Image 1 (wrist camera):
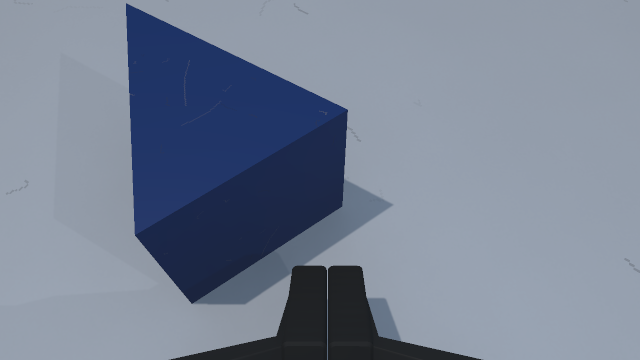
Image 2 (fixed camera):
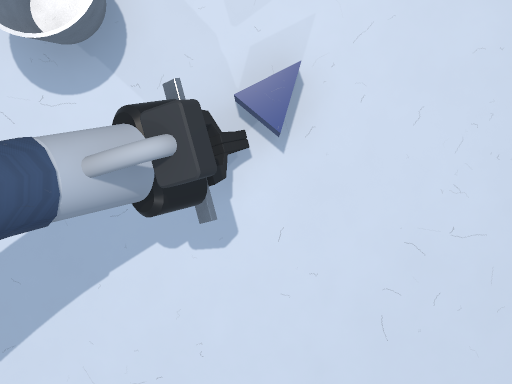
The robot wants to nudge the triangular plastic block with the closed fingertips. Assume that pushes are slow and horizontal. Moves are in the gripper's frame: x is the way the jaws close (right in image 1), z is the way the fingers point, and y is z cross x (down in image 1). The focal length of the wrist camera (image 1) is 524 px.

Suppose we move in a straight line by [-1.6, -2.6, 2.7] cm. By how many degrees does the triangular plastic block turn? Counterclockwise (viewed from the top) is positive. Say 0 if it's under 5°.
22

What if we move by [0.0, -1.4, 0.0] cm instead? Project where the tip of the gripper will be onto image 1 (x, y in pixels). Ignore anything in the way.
[327, 259]
